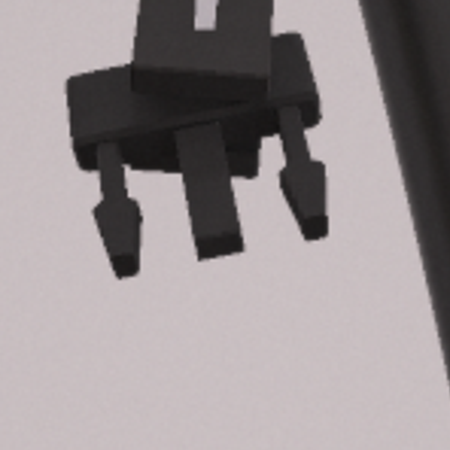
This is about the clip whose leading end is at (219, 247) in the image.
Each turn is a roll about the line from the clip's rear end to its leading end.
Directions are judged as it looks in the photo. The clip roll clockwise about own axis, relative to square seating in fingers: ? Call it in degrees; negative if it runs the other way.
-11
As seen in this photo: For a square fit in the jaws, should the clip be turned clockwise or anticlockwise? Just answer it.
clockwise
